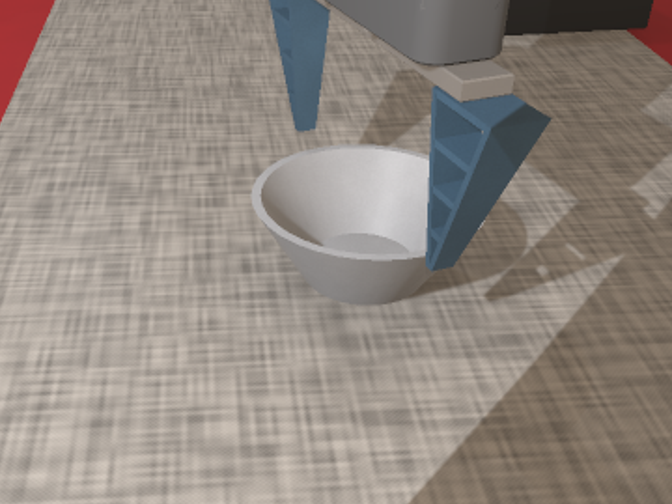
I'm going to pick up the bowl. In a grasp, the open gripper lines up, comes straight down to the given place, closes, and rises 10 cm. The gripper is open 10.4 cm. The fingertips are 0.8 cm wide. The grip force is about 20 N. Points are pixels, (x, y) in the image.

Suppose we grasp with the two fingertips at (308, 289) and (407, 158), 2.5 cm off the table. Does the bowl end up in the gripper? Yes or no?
Yes
